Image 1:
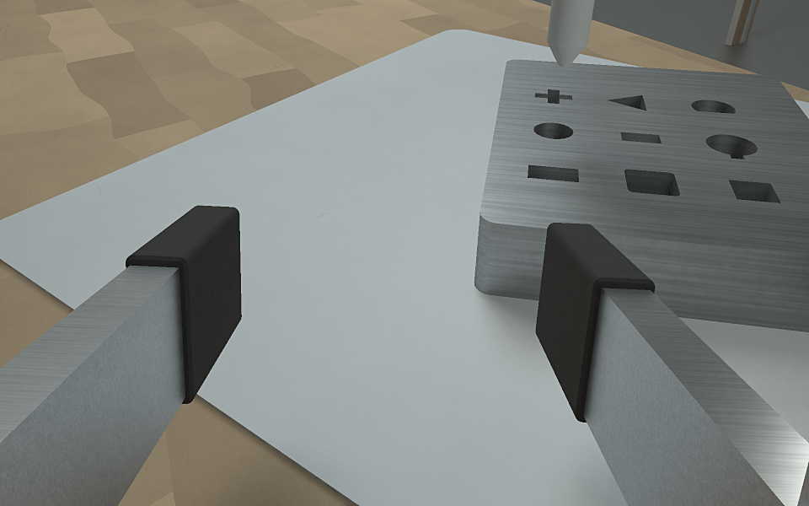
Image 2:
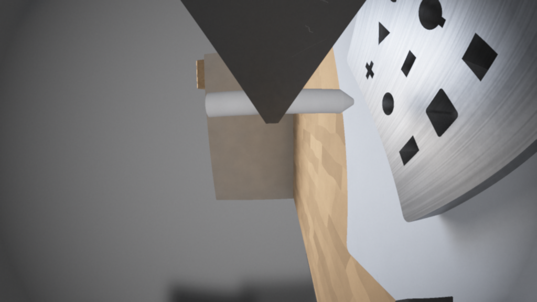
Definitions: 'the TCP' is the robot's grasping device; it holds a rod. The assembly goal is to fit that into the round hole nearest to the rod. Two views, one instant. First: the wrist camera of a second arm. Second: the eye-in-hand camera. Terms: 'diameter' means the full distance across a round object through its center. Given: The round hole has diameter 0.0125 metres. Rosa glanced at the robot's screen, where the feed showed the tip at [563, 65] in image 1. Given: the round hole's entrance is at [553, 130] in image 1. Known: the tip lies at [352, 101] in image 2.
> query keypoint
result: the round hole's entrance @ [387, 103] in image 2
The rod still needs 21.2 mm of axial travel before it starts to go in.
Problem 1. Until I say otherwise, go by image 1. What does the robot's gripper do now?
It's lined up and straight, so slide it straight in.
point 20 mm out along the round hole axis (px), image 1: [562, 69]
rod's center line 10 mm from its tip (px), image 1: [568, 31]
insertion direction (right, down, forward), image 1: [0.00, 0.82, 0.57]
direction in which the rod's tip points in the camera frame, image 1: [0.00, 0.82, 0.57]
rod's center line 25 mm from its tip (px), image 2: [304, 101]
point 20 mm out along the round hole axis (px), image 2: [354, 102]
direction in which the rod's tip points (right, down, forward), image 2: [1.00, -0.03, -0.01]
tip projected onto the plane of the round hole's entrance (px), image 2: [388, 103]
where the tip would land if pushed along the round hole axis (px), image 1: [554, 130]
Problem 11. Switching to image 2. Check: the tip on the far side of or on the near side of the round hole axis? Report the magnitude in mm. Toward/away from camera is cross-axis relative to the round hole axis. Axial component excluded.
near side, 0.1 mm
